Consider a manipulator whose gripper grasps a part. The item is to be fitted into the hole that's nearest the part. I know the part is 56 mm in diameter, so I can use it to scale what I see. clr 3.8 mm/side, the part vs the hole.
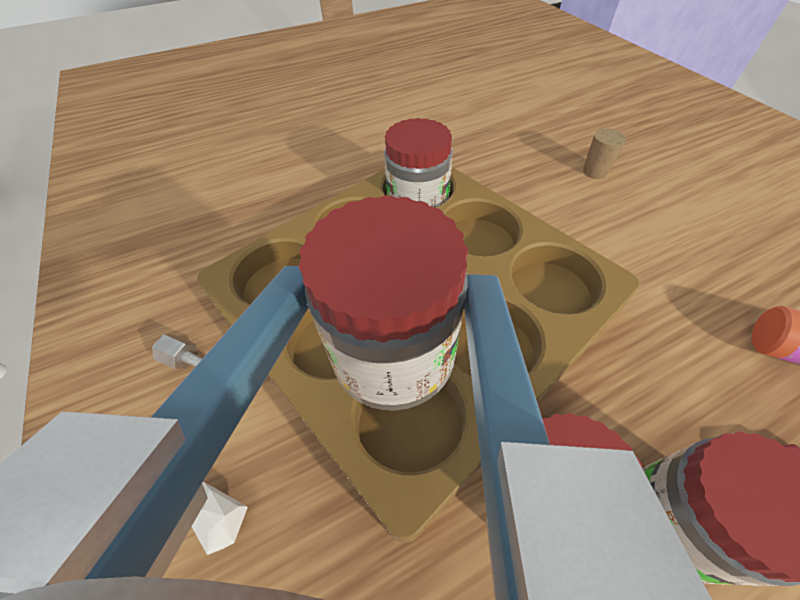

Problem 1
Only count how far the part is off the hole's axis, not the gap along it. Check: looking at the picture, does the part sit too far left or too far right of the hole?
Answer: Too far left

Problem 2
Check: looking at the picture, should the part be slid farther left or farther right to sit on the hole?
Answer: Farther right

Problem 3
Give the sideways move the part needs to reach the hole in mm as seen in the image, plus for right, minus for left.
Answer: +6.2 mm

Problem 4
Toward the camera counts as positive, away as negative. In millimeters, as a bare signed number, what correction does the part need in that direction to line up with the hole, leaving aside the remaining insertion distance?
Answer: 8.5

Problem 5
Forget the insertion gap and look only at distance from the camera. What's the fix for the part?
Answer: Move it toward the camera.
